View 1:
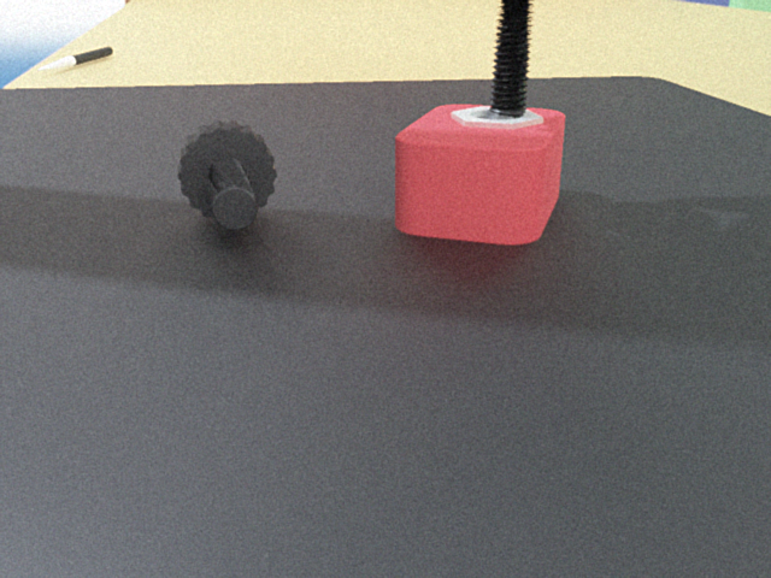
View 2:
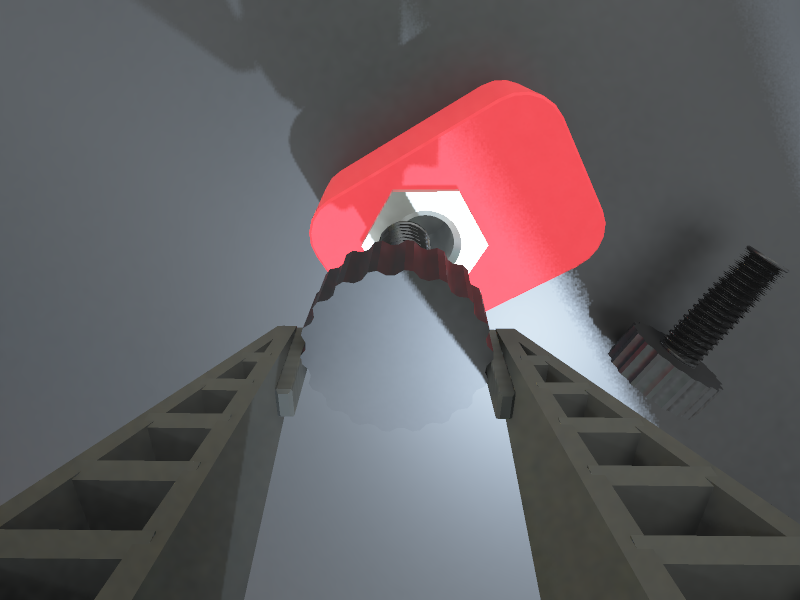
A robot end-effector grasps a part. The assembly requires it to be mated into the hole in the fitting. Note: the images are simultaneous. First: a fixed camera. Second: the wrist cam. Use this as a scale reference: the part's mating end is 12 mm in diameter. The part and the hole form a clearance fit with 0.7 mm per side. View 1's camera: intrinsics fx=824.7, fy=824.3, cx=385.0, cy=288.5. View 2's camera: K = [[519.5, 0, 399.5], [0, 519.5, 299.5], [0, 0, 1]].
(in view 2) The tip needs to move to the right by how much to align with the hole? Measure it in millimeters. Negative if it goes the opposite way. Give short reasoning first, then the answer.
Tip at x=404, y=244, hole at x=424, y=245
Gap along the axis ≈ 0.4 mm
Pushed straight in, it lands at x=404, y=244
Its miss has a component of 20.0 px to the left
Scale that way ≈ 4.41 px/mm
Offset = 20.0 / 4.41 = 4.5 mm
Final answer: +4.5
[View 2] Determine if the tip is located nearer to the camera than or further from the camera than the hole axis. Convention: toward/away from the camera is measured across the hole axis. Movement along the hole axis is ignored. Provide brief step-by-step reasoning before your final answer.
View 2: tip at x=404, y=244, hole at x=424, y=245
View 1: tip at x=507, y=111, hole at x=496, y=114
Let g be the gap along the axis, d the offset away from view 2's camera, and s the offset to the right in view 2
s ≈ -4.5 mm
In view 2 it looks -0.8 mm out along the axis: 0.37 g + 0.93 d + 0.05 s = -0.8
In view 1 it looks 0.9 mm out along the axis: 0.98 g + 0.11 d - 0.15 s = 0.9
Solving: g = 0.3 mm, d = -0.7 mm
Final answer: Nearer
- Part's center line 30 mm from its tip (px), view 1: x=515, y=10
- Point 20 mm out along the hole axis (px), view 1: x=500, y=47
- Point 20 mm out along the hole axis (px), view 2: x=429, y=284
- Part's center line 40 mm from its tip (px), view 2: x=397, y=338
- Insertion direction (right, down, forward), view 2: [0.00, -0.46, 0.89]
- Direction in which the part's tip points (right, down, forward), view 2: [0.04, -0.46, 0.88]
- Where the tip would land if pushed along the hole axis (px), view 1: x=507, y=112
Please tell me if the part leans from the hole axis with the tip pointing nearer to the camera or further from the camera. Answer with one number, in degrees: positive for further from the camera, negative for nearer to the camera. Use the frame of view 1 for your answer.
-2
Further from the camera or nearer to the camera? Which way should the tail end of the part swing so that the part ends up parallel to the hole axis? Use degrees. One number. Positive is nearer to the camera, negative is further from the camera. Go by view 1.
+2
